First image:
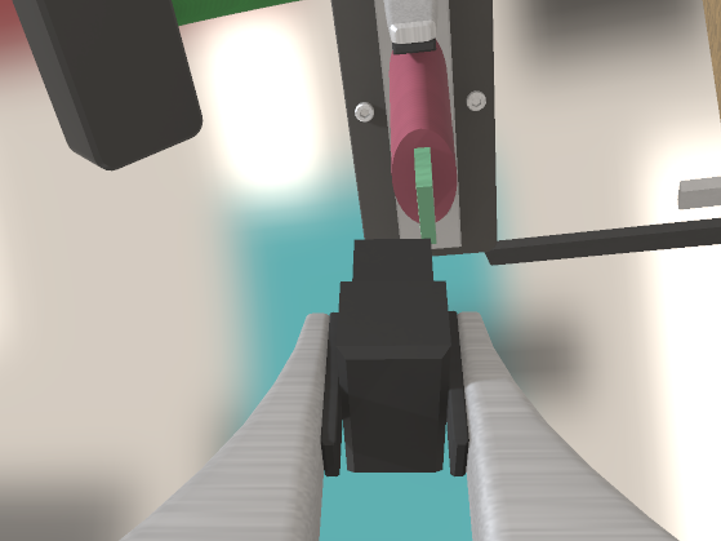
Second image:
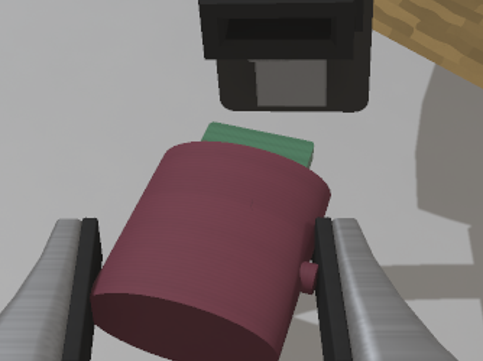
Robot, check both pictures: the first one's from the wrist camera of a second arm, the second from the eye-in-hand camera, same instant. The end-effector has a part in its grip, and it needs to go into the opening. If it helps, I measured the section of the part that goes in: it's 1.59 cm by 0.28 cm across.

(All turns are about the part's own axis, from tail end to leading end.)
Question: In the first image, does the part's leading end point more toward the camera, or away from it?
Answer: toward

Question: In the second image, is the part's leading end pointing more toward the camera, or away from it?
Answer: away
